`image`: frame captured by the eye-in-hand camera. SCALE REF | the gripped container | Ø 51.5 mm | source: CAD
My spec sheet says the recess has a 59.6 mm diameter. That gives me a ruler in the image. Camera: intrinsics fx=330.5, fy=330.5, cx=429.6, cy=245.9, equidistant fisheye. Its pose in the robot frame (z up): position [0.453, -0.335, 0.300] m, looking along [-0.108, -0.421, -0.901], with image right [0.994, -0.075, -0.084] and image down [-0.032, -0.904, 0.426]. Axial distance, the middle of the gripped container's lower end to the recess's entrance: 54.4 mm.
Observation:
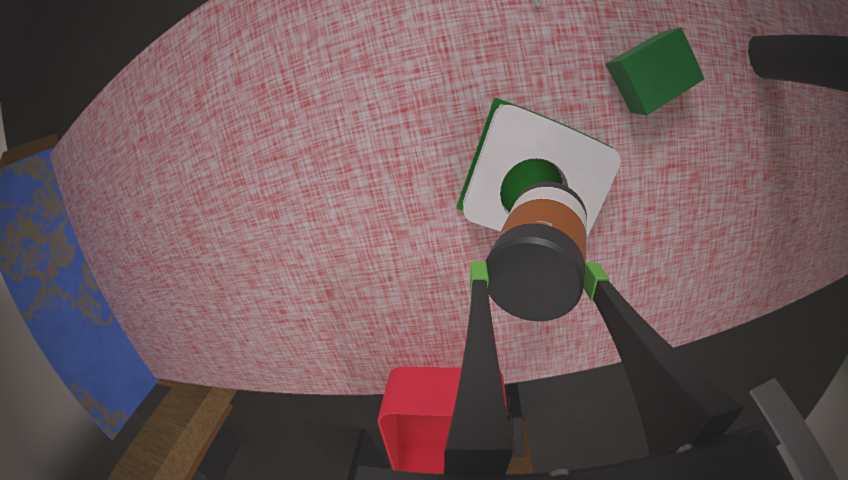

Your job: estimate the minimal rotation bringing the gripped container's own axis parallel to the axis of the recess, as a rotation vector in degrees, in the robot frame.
[-6, 20, 0]

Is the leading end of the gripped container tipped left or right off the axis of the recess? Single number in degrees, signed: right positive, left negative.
20

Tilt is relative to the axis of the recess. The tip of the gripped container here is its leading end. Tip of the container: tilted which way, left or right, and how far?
20° to the right

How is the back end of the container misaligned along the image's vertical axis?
Tilted down
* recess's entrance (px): (535, 193)

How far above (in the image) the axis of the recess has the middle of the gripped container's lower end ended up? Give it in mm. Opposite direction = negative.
-0.4
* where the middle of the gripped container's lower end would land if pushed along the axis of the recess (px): (533, 193)
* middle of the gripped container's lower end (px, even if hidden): (550, 216)
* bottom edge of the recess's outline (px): (531, 226)

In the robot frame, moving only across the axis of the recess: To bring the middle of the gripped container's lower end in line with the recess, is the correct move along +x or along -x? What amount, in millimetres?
1.1 mm +x

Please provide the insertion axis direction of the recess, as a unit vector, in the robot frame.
[0.00, 0.00, -1.00]
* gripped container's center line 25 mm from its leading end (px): (545, 233)
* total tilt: 21°
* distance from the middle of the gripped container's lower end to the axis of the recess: 1.2 mm
